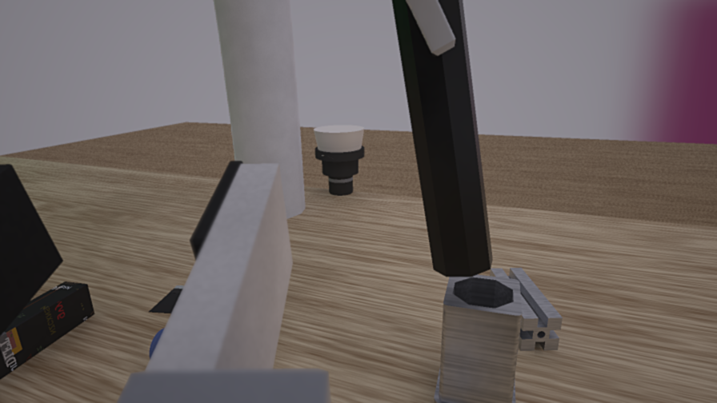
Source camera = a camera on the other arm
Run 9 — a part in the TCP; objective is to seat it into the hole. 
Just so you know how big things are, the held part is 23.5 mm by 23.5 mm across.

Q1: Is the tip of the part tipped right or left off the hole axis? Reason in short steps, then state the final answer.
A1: Tip at (463, 264)
50 mm back along its center line: (447, 149)
If it were straight, that would be at (470, 148)
The difference has a component of 22.7 px left
At about 2.61 px/mm, that's 22.7 / 2.61 = 8.7 mm
Its tail end leans asin(8.7 / 50) = 10° that way, so its tip points right
Answer: right
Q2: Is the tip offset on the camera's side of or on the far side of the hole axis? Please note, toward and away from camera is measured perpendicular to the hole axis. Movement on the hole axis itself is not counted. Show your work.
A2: Tip at (463, 264), hole at (482, 291)
Gap along the axis ≈ 10.8 mm
Pushed straight in, it lands at (461, 287)
Its miss has a component of 1.9 px away from the camera
Scale that way ≈ 1.14 px/mm
Offset = 1.9 / 1.14 = 1.7 mm
Answer: far side
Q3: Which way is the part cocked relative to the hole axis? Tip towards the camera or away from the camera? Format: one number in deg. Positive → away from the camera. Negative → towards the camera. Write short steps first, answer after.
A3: If it were straight, the part would be seen about 64° from end-on
It's seen about 65° from end-on
Its tail end leans 65 - 64 = 1° away from the camera, so its tip points towards the camera
Answer: -1
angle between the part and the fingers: 18°
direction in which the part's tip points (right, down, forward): [0.18, 0.95, 0.25]
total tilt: 10°
